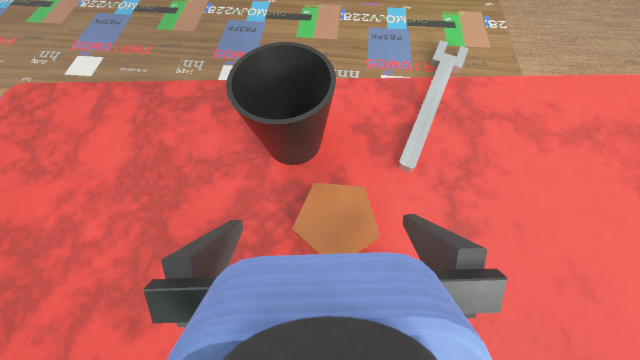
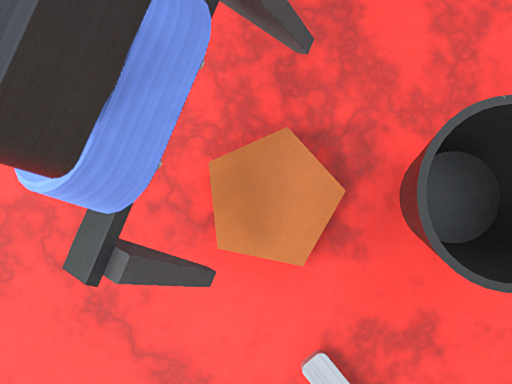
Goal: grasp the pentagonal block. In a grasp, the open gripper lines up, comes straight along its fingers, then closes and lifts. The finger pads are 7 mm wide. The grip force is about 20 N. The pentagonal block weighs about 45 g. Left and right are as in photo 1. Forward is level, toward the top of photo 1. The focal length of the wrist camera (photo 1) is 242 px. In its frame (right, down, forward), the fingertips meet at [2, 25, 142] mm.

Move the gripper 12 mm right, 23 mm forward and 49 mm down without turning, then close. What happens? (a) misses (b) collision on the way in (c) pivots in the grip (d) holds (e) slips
d

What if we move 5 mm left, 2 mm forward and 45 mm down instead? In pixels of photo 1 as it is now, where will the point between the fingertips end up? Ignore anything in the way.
[316, 234]

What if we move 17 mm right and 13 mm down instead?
[349, 227]

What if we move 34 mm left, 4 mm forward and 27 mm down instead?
[274, 226]
